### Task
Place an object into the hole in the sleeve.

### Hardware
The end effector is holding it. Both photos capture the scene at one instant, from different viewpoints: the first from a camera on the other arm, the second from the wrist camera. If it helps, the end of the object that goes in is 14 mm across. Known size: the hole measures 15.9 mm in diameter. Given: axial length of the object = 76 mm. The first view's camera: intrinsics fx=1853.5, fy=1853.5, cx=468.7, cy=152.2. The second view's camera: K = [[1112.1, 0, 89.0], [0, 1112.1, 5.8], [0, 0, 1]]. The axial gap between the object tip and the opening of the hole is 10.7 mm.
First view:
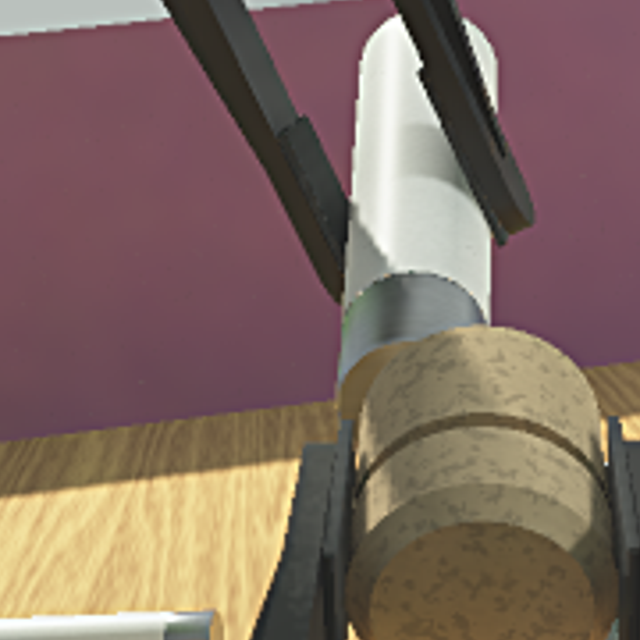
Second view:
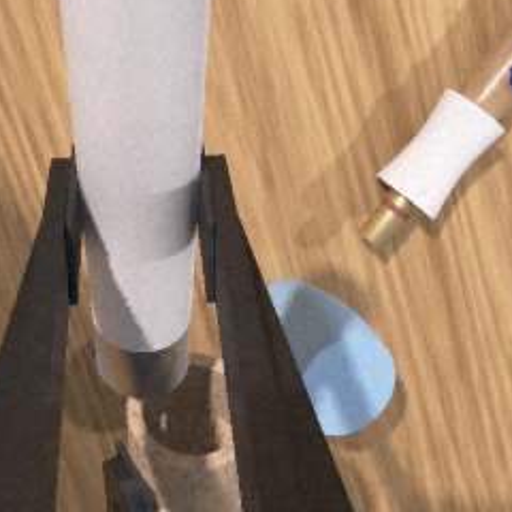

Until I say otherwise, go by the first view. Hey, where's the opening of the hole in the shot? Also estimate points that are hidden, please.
[480, 429]

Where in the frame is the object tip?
[411, 403]

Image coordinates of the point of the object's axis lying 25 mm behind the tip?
[418, 269]

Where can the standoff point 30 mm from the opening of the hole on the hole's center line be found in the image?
[478, 259]

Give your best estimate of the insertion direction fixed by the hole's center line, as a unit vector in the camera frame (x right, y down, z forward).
[0.00, 0.43, -0.90]

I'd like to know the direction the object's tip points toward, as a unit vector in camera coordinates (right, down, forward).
[0.00, 0.43, -0.90]

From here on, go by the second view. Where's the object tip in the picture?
[142, 360]

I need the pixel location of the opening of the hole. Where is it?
[192, 408]

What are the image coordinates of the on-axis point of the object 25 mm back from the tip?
[140, 249]

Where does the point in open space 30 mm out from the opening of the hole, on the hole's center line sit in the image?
[194, 282]

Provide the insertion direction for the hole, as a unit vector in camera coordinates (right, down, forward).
[0.05, 0.80, 0.60]

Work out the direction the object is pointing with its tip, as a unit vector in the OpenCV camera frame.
[0.04, 0.80, 0.60]

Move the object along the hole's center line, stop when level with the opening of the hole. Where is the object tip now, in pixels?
[143, 402]

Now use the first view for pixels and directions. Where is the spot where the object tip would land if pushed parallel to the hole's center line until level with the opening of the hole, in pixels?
[408, 472]

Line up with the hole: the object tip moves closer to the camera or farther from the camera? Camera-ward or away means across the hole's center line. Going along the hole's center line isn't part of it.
Closer

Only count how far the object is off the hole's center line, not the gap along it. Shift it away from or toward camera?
Toward
